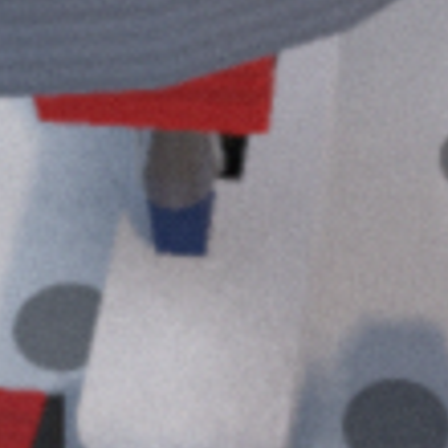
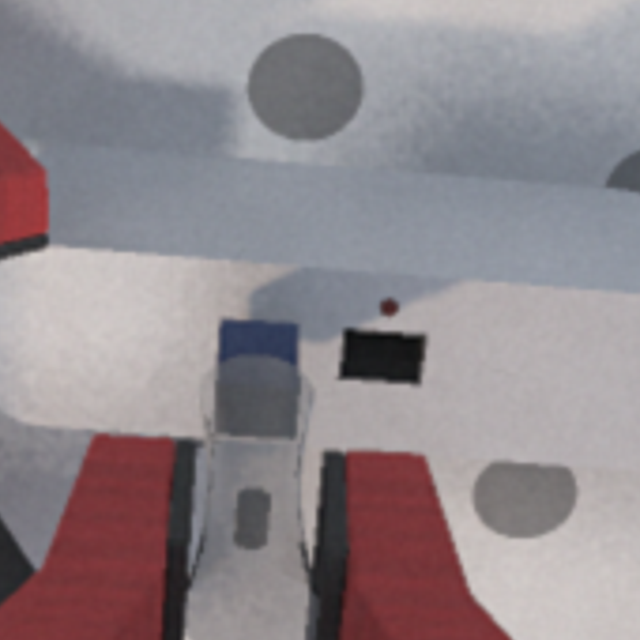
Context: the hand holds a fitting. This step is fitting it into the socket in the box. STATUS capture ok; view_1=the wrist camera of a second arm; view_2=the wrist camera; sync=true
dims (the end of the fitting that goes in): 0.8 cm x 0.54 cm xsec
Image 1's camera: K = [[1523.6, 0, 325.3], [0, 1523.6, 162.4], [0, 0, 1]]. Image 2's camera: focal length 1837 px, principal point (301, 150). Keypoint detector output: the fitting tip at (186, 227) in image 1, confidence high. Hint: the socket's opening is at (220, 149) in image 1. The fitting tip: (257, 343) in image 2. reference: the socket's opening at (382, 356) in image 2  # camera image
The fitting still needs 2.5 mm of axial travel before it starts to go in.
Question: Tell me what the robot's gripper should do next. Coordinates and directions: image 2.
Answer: Shift the fitting 12.7 mm right and 3.5 mm to the far side. Then slide it straight in.
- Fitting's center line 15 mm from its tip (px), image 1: (174, 138)
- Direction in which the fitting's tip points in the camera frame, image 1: [0.00, 0.62, 0.78]
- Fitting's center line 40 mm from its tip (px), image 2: (252, 577)
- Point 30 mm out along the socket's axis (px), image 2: (398, 528)
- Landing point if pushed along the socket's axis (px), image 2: (258, 331)
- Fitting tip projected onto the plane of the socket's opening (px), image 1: (187, 240)
